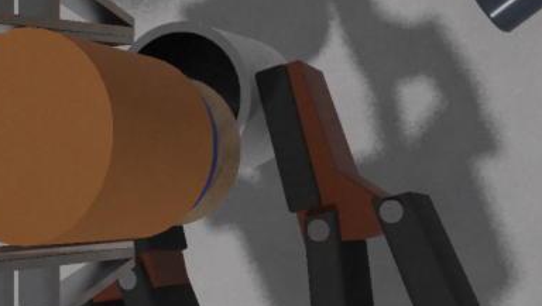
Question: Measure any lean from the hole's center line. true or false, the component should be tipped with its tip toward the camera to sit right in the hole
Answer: false
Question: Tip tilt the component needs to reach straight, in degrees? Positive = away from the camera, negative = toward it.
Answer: +5°
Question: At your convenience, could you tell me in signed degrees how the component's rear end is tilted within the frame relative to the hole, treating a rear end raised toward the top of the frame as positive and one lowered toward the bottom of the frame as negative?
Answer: +3°
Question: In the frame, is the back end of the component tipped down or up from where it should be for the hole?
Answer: up
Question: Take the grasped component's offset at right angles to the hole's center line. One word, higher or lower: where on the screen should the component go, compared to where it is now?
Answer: higher
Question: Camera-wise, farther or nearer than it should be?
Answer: Nearer
